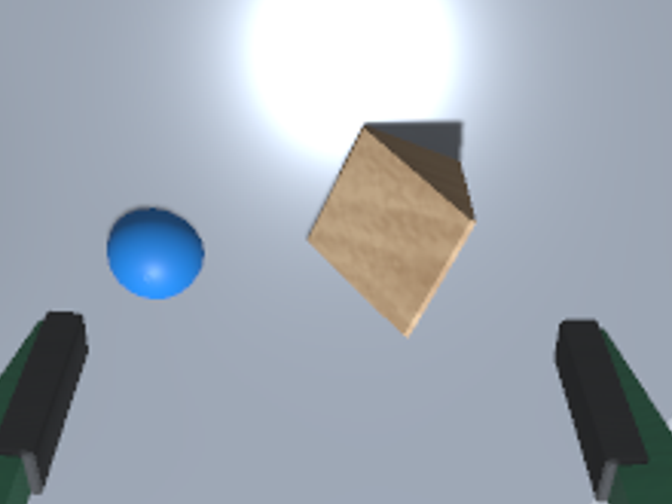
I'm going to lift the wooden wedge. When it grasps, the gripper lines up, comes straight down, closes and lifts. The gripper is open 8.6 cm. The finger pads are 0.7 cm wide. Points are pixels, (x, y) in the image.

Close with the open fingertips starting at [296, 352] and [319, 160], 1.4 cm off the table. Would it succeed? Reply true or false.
false
